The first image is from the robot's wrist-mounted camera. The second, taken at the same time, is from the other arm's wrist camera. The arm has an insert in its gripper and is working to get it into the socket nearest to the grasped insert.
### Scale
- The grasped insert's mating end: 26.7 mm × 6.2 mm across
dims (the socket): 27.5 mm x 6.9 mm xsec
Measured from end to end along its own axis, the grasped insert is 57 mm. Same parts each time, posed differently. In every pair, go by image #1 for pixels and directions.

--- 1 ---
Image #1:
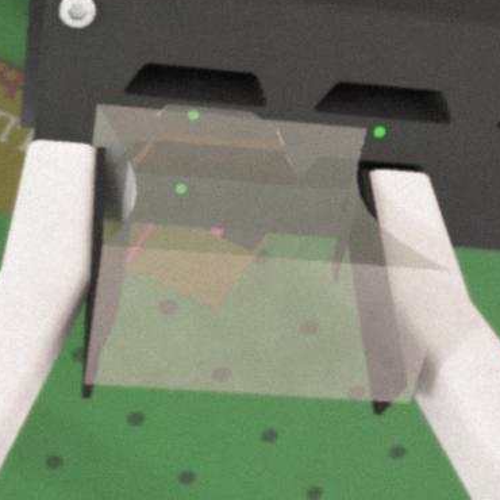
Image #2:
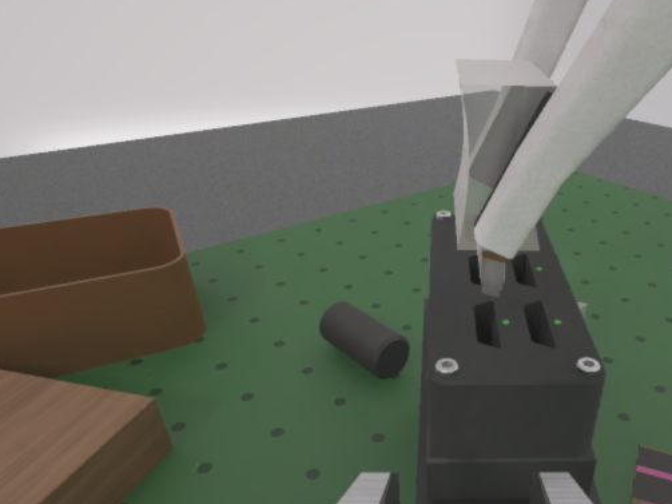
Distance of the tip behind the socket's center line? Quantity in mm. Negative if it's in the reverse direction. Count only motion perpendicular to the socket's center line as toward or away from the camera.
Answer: 0.0
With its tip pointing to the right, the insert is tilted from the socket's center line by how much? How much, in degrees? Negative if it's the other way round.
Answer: 0
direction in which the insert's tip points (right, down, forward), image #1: [-0.06, -0.44, 0.90]

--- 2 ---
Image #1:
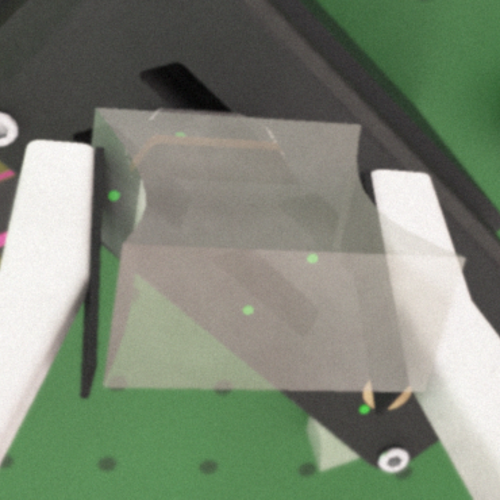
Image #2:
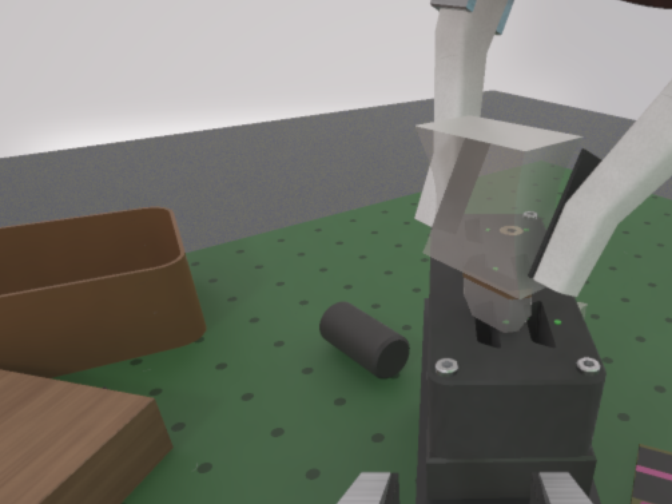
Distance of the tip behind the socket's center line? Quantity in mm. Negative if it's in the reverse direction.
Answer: +0.9
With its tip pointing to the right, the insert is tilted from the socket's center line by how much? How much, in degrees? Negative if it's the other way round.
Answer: -3
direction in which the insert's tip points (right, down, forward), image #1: [-0.13, -0.41, 0.90]

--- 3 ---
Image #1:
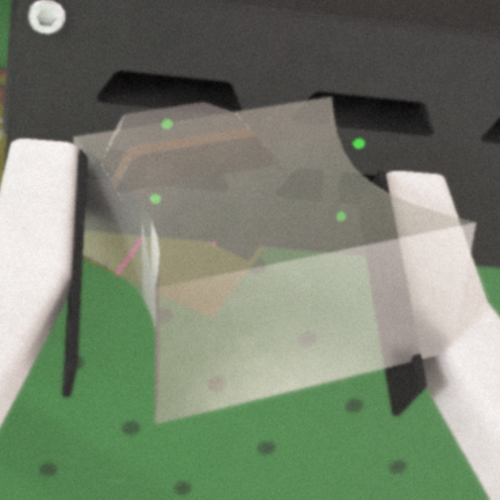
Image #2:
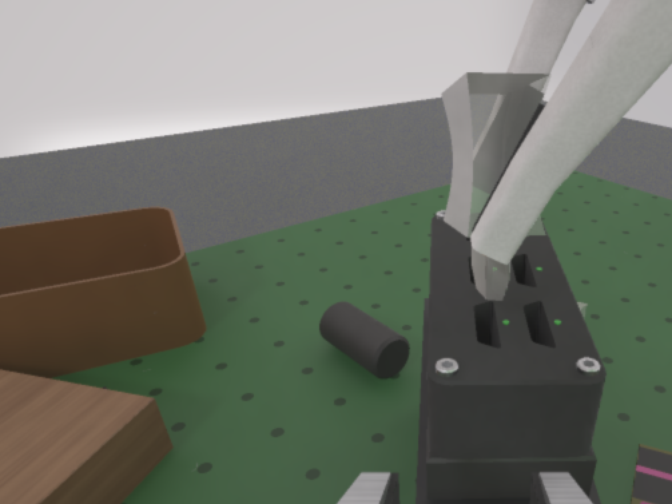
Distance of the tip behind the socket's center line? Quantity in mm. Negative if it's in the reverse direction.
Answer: -0.5
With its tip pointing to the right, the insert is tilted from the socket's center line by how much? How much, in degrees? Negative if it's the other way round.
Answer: -16
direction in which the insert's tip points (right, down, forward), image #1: [-0.31, -0.43, 0.85]

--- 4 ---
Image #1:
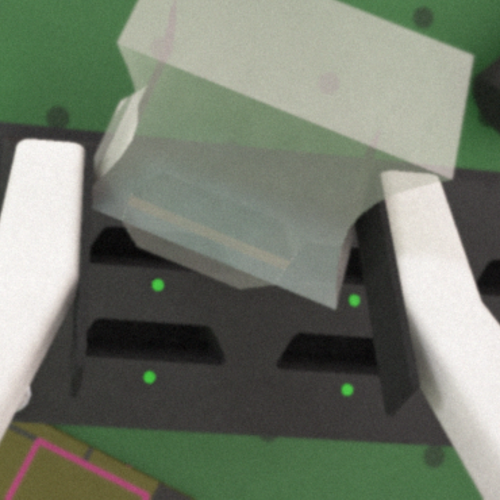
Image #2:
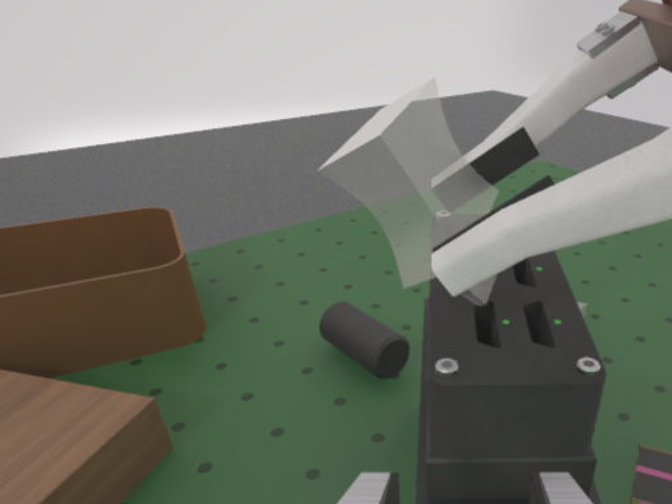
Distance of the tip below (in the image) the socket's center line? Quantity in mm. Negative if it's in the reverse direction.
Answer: +0.4
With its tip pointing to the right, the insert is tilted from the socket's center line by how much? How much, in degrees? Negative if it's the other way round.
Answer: -4
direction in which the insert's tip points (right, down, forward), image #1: [-0.19, 0.56, 0.80]
